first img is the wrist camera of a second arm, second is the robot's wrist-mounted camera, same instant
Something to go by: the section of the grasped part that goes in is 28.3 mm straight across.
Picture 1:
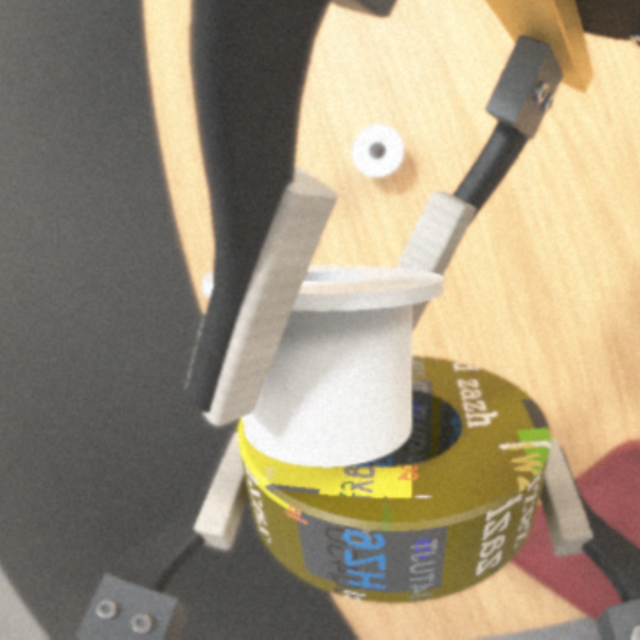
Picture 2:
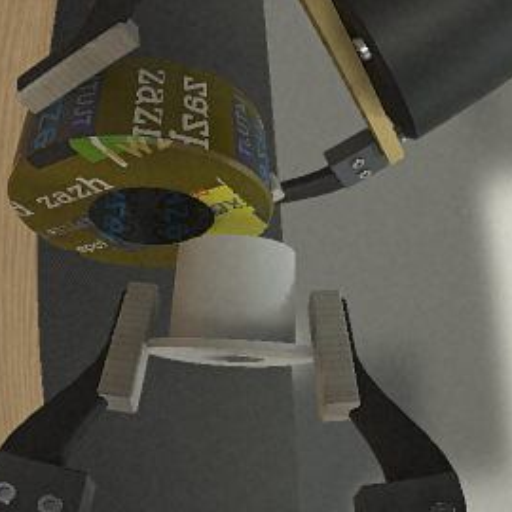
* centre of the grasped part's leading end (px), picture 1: (327,424)
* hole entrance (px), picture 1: (387,421)
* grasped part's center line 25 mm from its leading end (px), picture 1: (323,281)
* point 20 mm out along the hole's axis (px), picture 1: (387,339)
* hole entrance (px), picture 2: (151,219)
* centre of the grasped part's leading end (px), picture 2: (236,255)
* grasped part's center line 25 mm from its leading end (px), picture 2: (231,355)
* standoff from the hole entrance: 11.3 mm
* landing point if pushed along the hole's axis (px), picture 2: (233,215)
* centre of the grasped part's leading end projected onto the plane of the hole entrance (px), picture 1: (331,473)
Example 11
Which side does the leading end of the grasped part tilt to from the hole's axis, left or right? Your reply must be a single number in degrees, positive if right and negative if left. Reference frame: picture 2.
+6.4
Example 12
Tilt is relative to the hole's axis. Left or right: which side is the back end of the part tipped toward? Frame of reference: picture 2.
Left
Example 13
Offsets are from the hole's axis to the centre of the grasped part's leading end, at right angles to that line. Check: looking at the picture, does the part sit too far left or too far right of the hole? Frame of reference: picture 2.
Too far right
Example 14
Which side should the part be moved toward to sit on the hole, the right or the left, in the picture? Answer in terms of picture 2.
left
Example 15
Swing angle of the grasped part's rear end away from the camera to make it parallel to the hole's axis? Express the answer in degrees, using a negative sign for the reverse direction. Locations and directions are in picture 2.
-4.6
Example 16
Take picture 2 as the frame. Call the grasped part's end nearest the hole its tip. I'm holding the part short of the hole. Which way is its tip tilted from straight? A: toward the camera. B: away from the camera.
A
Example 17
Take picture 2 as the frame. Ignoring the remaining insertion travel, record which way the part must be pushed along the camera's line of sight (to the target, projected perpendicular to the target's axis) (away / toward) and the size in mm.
Away, 2.2 mm
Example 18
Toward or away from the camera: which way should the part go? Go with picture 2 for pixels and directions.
Away from the camera
